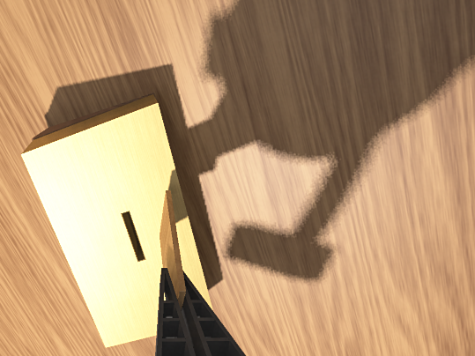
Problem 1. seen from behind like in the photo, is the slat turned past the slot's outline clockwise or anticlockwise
clockwise

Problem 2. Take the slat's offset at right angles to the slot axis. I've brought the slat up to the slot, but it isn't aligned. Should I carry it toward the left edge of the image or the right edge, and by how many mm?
The left edge, 17.6 mm

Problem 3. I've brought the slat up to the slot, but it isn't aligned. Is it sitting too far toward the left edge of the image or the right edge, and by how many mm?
The right edge, 17.6 mm

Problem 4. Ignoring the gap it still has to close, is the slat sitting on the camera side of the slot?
Yes

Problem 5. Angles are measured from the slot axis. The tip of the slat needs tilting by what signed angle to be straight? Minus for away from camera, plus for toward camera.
-16°
